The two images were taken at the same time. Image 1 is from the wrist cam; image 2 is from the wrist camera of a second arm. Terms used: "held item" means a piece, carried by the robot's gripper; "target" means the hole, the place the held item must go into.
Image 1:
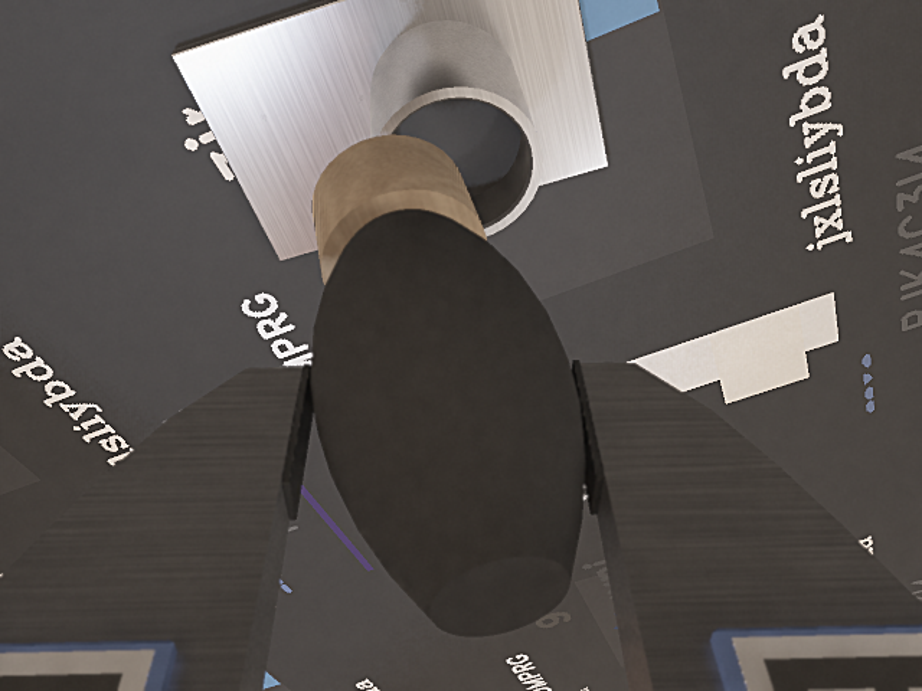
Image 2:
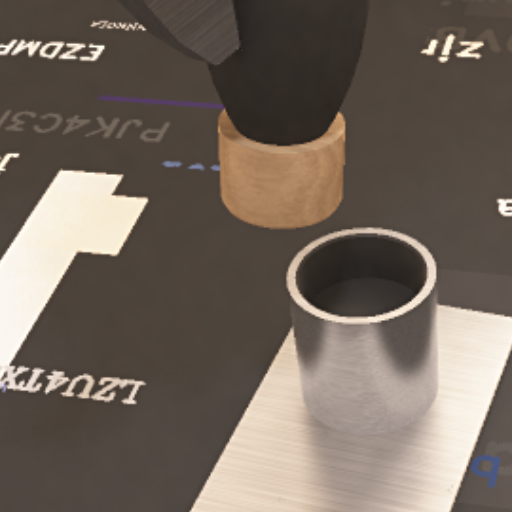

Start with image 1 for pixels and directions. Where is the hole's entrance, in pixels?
(457, 170)
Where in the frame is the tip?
(388, 201)
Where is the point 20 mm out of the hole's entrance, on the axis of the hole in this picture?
(470, 249)
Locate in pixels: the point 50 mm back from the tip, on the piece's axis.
(490, 561)
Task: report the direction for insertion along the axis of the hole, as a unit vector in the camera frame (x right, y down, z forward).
[-0.09, -0.65, 0.76]
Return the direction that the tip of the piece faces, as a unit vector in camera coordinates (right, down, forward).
[-0.22, -0.67, 0.71]
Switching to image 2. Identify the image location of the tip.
(281, 197)
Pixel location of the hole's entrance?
(361, 273)
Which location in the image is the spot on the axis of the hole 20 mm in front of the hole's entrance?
(353, 170)
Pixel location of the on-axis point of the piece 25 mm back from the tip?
(282, 36)
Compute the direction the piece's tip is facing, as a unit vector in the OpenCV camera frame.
[-0.05, 0.74, 0.67]
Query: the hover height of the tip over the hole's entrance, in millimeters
18.7 mm
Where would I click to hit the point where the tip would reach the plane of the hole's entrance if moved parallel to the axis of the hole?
(294, 294)
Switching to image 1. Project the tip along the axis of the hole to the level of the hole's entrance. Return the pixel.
(386, 130)
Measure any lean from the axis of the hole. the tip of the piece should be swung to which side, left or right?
right
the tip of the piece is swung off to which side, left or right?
left
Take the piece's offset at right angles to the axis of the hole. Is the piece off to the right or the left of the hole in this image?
The left
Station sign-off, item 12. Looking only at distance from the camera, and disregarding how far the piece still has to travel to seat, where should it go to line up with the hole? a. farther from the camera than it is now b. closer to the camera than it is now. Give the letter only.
a
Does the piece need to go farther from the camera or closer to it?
Farther from the camera, by 7.1 mm.
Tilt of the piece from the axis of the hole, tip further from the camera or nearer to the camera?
nearer
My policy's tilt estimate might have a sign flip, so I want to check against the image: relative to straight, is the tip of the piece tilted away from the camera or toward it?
The tip is tilted toward the camera.
